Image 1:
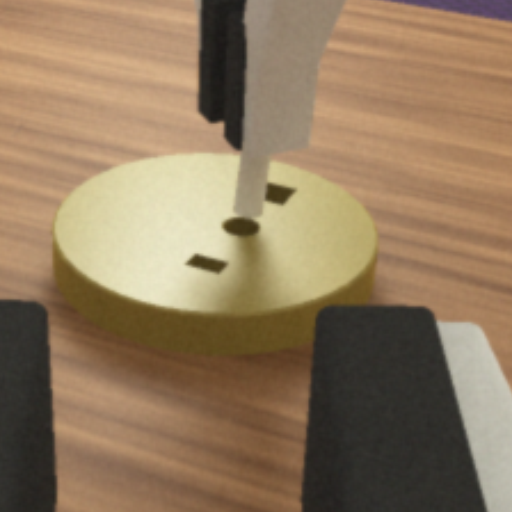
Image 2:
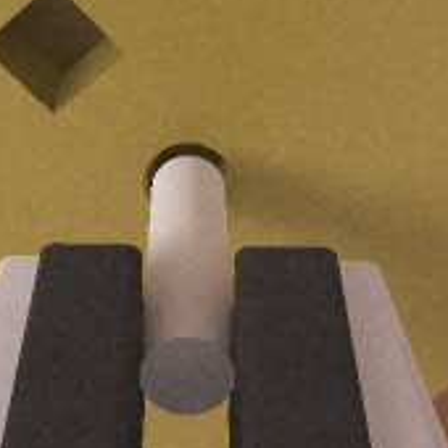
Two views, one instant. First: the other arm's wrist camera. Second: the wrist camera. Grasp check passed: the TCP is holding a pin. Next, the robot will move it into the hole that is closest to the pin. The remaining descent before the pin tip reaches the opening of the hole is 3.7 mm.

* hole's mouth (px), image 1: (241, 226)
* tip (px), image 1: (247, 211)
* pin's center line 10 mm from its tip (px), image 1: (253, 172)
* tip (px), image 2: (188, 188)
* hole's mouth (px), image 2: (189, 182)
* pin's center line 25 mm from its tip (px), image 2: (187, 339)
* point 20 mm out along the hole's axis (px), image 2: (187, 307)
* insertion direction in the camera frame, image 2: [0.03, -0.53, 0.85]
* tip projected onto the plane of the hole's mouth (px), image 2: (188, 169)
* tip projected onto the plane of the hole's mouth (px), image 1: (247, 225)

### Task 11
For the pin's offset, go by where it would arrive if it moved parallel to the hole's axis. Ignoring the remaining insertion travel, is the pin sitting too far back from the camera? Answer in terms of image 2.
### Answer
No.

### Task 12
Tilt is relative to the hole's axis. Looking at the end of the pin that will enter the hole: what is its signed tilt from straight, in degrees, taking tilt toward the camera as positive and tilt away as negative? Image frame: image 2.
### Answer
-4.4°

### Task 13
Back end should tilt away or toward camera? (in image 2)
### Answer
away

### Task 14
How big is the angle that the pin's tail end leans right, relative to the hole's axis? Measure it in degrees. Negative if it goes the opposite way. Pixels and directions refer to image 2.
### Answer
0.2

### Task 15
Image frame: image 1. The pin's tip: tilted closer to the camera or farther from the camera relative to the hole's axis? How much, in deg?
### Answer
closer, 1.7 deg
